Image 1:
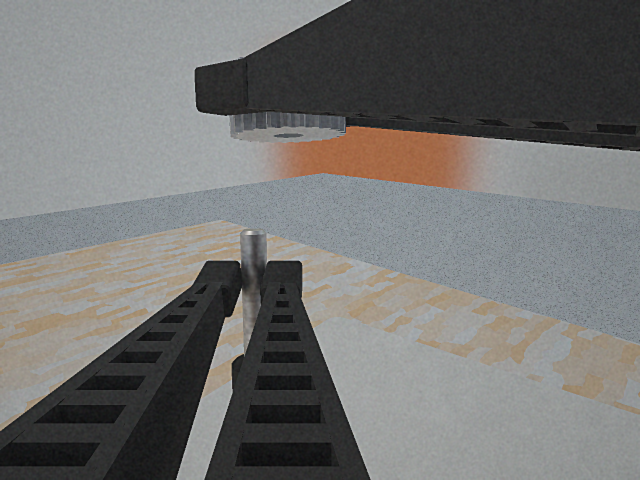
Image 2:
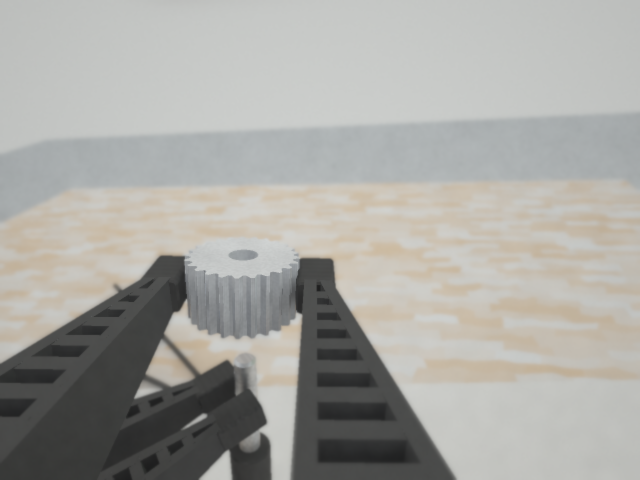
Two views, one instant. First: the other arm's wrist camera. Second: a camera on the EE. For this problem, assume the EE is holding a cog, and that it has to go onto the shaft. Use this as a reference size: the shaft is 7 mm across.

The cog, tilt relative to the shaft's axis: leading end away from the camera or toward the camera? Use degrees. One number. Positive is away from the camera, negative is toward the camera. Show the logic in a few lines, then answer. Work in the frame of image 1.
Leading end at (288,135)
10 mm back along its center line: (286,93)
If it were straight, that would be at (288,93)
The difference has a component of 0.5 px away from the camera
At about 0.74 px/mm, that's 0.5 / 0.74 = 0.7 mm
Its tail end leans asin(0.7 / 10) = 4° that way, so its leading end points toward the camera
Answer: -4

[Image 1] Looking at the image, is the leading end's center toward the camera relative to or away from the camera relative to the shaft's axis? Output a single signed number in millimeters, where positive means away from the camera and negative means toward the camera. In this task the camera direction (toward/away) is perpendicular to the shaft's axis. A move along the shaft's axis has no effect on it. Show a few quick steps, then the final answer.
Image 1: leading end at (288,135), shaft at (253,229)
Image 2: leading end at (244,309), shaft at (244,357)
Let g be the gap along the axis, d the offset away from image 1's camera, and s the offset to the right in image 1
s ≈ 9.5 mm
In image 1 it looks 22.9 mm out along the axis: 0.99 g + 0.14 d - 0.01 s = 22.9
In image 2 it looks 0.5 mm across the axis (right is positive): 0.87 d + 0.49 s = 0.5
Solving: g = 23.9 mm, d = -4.8 mm
Answer: -4.8
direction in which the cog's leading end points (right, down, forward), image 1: [0.03, 0.99, 0.12]
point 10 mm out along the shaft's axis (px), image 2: (243,330)
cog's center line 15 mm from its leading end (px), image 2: (243,256)
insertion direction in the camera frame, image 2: [-0.02, 0.92, 0.40]
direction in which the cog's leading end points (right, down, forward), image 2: [-0.05, 0.94, 0.34]
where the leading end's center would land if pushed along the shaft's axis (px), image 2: (248,381)
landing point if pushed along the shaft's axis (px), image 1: (289,231)

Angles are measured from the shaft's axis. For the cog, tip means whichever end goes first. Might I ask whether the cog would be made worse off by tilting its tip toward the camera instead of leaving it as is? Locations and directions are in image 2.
Yes
